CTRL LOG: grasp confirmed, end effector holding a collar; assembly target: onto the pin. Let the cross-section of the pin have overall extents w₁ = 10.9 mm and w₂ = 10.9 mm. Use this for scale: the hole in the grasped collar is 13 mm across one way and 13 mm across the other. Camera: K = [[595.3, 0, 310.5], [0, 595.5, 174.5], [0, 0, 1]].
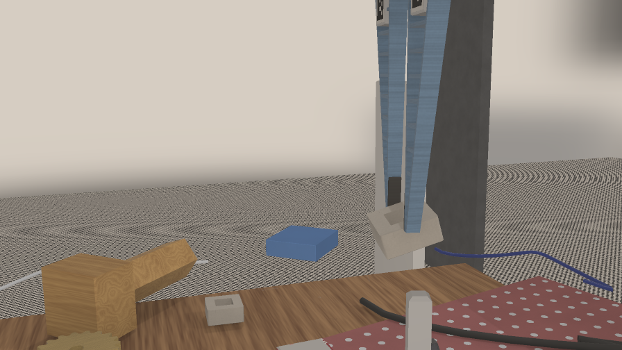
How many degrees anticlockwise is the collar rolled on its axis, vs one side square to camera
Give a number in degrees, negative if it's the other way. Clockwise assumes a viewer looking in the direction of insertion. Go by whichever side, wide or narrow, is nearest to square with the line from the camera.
+10

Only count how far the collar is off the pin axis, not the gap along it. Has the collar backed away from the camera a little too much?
No

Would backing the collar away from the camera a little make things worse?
No

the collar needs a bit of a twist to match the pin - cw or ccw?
cw

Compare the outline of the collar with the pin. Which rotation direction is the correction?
Clockwise

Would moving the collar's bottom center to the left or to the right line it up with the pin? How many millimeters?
right, 5.9 mm

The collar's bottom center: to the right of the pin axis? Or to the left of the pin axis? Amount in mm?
left, 5.9 mm

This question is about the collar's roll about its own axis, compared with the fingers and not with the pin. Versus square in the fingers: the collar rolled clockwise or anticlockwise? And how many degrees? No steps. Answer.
clockwise, 1 deg

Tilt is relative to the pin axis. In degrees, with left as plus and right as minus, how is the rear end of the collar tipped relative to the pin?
+14°

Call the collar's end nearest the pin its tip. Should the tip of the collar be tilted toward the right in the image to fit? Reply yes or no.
no

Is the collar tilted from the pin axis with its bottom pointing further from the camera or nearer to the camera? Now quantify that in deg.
further, 13 deg

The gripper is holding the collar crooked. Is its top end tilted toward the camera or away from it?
toward
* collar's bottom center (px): [407, 238]
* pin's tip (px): [419, 293]
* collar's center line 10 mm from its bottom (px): [401, 219]
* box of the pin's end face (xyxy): [410, 290, 427, 296]
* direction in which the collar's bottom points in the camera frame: [0.29, 0.90, 0.33]
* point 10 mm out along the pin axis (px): [419, 273]
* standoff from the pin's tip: 29.5 mm
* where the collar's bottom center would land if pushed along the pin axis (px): [406, 299]
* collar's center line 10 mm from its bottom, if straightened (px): [407, 216]
